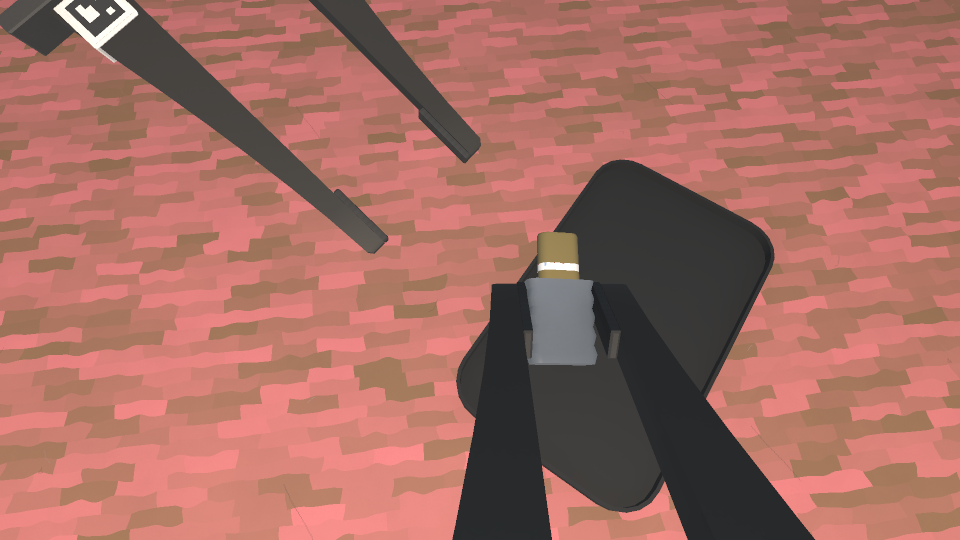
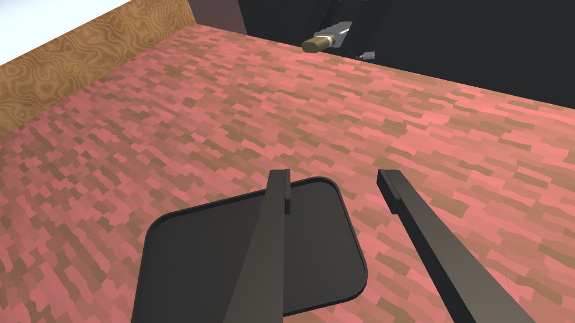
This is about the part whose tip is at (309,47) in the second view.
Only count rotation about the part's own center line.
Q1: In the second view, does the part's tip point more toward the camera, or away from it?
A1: toward
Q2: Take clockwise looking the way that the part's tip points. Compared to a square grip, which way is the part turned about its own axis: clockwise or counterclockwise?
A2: clockwise
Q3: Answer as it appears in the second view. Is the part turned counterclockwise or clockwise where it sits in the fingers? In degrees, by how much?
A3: counterclockwise, 11°
